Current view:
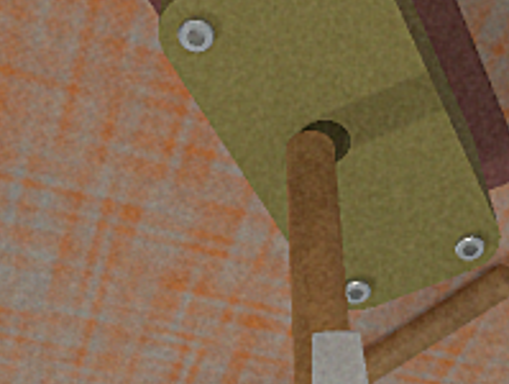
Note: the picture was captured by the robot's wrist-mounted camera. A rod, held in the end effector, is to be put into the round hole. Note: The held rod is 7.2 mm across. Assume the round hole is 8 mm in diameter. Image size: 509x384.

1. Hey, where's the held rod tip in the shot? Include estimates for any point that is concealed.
(309, 145)

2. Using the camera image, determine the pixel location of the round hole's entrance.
(323, 143)

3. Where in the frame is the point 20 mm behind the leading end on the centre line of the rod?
(315, 242)

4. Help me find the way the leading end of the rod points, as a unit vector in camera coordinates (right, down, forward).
[-0.07, -0.75, 0.66]

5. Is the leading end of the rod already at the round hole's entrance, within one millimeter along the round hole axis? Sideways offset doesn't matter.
Yes

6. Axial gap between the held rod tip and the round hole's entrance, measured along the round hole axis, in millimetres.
0.4 mm

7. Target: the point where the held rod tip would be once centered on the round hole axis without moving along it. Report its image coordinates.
(324, 144)

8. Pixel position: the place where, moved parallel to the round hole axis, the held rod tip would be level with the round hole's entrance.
(309, 143)

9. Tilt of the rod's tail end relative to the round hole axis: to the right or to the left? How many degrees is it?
1 degree left

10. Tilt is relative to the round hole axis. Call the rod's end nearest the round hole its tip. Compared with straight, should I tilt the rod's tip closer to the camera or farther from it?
Farther from the camera.
